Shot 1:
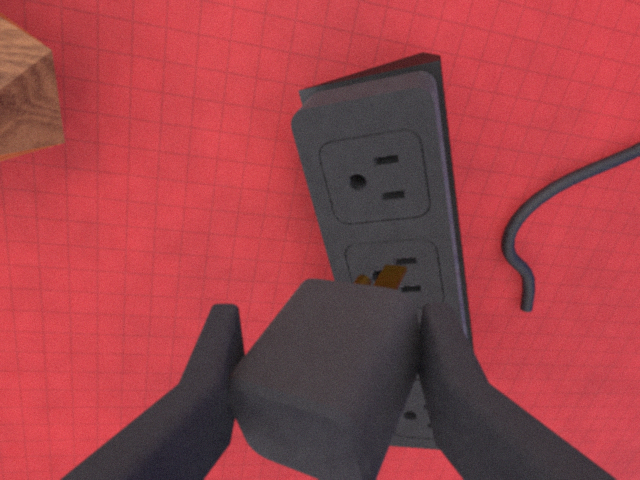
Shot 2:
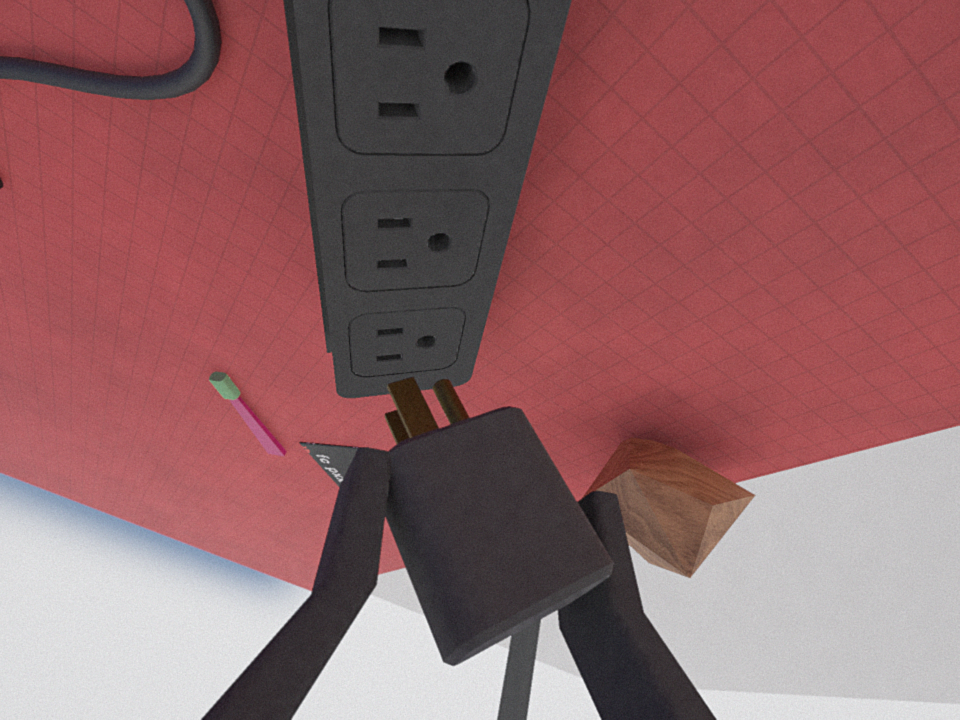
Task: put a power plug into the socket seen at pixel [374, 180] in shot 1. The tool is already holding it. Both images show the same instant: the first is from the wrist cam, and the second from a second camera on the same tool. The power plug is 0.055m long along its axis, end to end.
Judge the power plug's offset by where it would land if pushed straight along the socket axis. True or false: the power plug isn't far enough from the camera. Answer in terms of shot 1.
False

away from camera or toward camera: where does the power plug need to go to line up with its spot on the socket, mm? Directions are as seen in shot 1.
toward camera, 17.5 mm

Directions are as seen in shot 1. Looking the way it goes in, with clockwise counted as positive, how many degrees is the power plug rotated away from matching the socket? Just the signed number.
+2

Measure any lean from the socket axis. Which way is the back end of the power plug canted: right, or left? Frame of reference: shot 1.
It's canted left.

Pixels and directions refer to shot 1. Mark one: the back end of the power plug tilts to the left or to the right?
left

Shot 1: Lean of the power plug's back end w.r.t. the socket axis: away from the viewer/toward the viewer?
Away

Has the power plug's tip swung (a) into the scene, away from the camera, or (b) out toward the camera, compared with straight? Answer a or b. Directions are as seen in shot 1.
b
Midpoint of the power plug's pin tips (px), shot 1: [383, 282]
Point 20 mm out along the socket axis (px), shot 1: [364, 209]
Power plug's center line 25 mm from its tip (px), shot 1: [349, 340]
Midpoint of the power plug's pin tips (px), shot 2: [418, 390]
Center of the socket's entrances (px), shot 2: [407, 344]
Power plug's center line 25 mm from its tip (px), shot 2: [462, 481]
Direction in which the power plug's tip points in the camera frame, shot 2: [-0.44, -0.76, 0.47]
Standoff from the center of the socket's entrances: 29.1 mm
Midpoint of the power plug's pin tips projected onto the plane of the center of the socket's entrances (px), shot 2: [399, 299]
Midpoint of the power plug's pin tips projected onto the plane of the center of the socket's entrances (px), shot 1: [393, 231]

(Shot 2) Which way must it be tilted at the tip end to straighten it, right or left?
right

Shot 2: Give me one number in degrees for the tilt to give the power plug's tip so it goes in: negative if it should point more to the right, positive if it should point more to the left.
-13°
